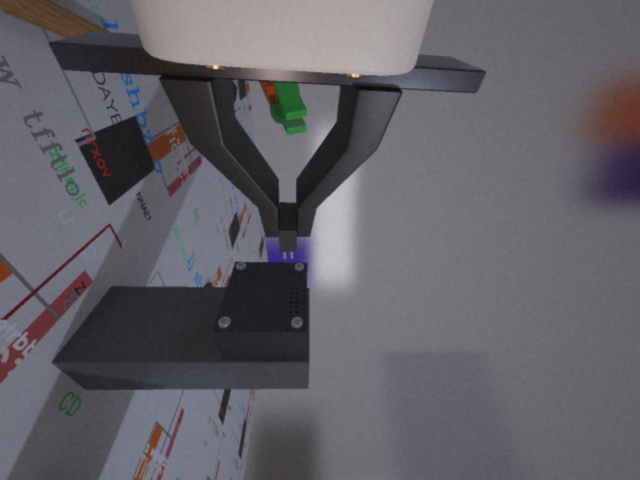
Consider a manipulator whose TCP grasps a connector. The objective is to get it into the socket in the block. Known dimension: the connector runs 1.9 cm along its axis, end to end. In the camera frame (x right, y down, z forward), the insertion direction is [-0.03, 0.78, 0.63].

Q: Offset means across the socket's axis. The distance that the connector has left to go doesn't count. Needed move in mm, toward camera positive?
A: 3 mm

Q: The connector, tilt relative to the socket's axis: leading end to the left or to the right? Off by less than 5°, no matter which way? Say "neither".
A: neither

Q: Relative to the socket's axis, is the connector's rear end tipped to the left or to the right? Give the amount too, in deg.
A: 2° right

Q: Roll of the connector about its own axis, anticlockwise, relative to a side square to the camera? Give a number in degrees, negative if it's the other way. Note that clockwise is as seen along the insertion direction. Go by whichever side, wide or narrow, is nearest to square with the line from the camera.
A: 0

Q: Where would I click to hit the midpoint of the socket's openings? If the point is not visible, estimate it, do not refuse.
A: x=293, y=299

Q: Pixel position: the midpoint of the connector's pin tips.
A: x=288, y=245

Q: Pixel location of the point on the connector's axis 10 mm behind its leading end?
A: x=287, y=230

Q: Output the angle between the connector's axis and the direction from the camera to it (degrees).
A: 45

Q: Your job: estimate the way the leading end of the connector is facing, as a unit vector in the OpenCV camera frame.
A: [-0.07, 0.71, 0.70]

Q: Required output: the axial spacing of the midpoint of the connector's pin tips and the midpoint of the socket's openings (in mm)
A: 41

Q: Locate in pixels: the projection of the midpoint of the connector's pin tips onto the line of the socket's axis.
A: x=292, y=248

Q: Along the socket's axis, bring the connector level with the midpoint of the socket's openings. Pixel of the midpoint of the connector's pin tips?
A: x=290, y=296

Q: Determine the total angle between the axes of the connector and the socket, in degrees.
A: 6
